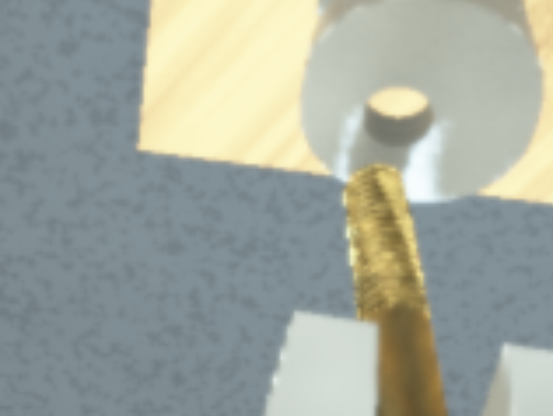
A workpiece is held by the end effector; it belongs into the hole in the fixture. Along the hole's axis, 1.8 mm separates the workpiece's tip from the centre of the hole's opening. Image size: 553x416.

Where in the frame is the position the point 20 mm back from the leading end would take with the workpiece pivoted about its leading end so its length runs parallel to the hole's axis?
(369, 320)
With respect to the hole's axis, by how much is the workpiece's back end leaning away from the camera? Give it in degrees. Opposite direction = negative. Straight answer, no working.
-1
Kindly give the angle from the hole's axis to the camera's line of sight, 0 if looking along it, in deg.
38
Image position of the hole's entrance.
(397, 118)
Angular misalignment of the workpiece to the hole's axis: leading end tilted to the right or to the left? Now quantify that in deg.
7° left
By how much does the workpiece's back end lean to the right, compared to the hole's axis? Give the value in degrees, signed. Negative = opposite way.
7
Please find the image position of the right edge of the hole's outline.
(433, 119)
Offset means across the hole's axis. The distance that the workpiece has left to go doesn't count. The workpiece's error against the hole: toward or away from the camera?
Away
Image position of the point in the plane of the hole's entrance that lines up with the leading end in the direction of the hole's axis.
(375, 177)
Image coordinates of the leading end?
(375, 187)
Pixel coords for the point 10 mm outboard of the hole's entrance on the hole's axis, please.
(397, 174)
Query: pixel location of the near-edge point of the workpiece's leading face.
(375, 163)
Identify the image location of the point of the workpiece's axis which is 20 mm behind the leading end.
(393, 317)
